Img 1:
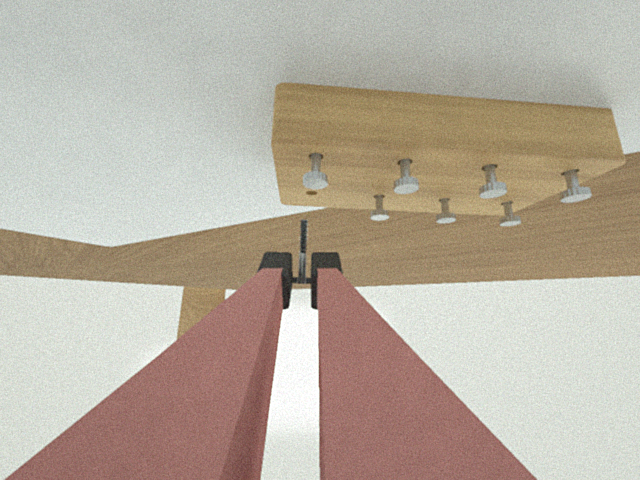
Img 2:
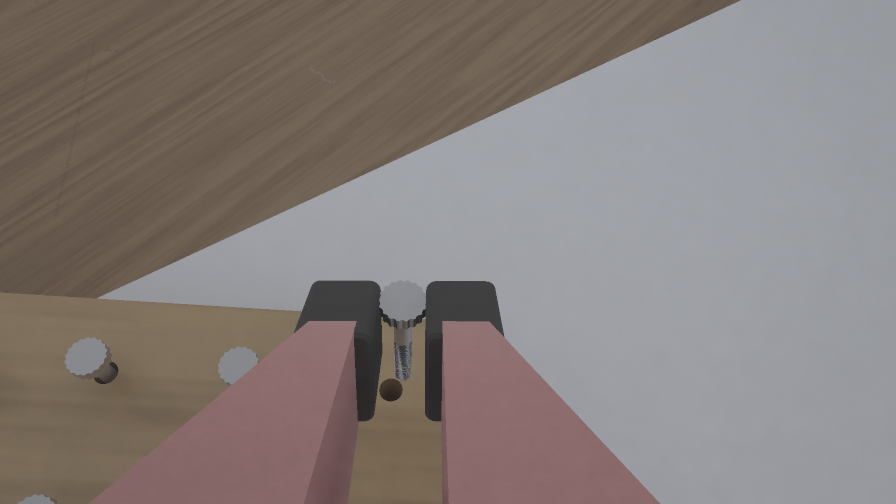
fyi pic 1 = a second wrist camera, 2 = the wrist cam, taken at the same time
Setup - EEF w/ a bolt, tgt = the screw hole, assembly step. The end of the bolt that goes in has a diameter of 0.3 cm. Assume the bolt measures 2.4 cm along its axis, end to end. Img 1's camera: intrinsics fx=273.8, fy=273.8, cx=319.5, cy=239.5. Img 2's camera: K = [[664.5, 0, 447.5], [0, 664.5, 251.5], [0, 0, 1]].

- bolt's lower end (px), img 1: (304, 219)
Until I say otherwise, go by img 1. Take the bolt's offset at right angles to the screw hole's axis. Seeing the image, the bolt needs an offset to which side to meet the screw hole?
The right
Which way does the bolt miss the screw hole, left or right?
left
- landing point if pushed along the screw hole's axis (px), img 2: (403, 393)
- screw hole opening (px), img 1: (311, 193)
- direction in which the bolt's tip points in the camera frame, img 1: [0.03, -0.99, 0.11]
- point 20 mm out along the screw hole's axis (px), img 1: (310, 242)
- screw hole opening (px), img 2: (390, 389)
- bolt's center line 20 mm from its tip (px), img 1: (302, 272)
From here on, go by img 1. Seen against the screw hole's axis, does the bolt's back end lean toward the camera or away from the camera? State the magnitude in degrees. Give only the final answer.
away, 7°
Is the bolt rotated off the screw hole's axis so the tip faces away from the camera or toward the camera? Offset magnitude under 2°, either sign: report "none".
toward
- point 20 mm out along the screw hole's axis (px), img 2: (387, 352)
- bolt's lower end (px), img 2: (402, 373)
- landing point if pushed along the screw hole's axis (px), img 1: (305, 192)
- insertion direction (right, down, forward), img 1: [0.02, -0.97, 0.24]
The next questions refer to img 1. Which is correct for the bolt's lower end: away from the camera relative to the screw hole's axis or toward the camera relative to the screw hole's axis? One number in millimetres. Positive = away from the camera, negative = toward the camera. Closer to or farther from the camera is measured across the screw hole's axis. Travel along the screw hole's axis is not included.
-1
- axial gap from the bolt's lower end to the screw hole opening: 11 mm
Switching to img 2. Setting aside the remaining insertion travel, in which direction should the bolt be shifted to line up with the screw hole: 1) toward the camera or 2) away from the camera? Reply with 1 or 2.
2
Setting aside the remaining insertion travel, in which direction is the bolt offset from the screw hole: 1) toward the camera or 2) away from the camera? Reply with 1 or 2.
1
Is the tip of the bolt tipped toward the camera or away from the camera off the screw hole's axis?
toward
